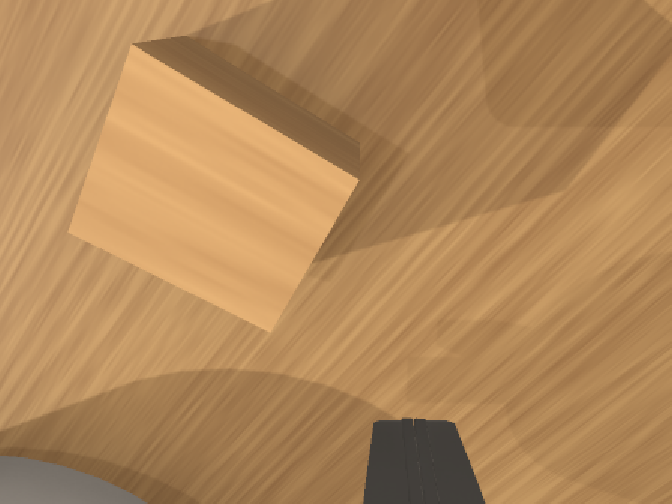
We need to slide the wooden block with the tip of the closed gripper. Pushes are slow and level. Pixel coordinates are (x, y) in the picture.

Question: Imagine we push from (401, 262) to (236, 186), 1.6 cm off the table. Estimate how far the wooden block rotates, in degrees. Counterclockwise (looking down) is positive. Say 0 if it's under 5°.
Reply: 0

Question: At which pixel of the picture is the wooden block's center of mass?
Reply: (228, 183)

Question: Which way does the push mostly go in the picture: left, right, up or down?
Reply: left
